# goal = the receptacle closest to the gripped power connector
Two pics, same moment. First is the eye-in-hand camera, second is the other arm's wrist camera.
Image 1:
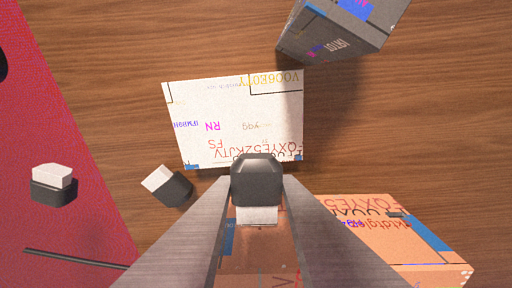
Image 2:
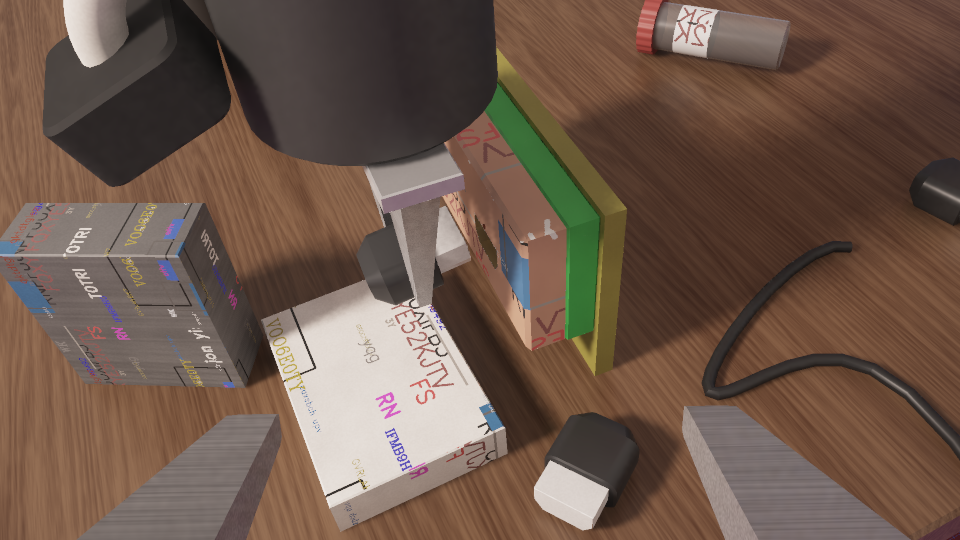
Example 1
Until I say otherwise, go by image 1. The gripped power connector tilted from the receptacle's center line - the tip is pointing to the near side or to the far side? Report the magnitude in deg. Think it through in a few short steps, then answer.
If it were straight, the gripped power connector would be seen about 45° from end-on
It's seen about 54° from end-on
Its rear end leans 54 - 45 = 9° to the far side, so its tip points to the near side
=> Near side, 9°

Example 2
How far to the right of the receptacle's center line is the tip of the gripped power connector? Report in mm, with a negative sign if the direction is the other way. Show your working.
Tip at [256, 217], receptacle at [259, 217]
Gap along the axis ≈ 10.5 mm
Pushed straight in, it lands at [256, 230]
Its miss has a component of 2.6 px left
Scale that way ≈ 1.54 px/mm
Offset = 2.6 / 1.54 = 1.7 mm
=> -1.7

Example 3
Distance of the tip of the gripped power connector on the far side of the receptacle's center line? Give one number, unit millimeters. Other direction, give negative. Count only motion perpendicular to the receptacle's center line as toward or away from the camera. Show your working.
Image 1: tip at [256, 217], receptacle at [259, 217]
Image 2: tip at [460, 235], receptacle at [486, 243]
Let g be the gap along the axis, d the offset away from image 1's camera, and s the offset to the right in image 1
s ≈ -1.7 mm
In image 1 it looks 0.1 mm out along the axis: 0.71 g + 0.71 d + 0.01 s = 0.1
In image 2 it looks 8.4 mm out along the axis: 0.98 g + 0.16 d + 0.15 s = 8.4
Solving: g = 10.5 mm, d = -10.4 mm
=> -10.4

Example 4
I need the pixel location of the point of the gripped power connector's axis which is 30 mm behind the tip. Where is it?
[256, 169]

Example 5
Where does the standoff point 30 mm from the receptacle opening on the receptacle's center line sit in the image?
[258, 179]

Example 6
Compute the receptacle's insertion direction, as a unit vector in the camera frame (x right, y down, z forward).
[0.02, 0.93, 0.37]

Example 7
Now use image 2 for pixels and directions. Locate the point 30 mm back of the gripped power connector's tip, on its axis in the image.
[386, 267]

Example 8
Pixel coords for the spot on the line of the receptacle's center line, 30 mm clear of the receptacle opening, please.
[413, 267]

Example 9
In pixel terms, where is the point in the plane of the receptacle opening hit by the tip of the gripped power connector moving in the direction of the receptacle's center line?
[486, 227]
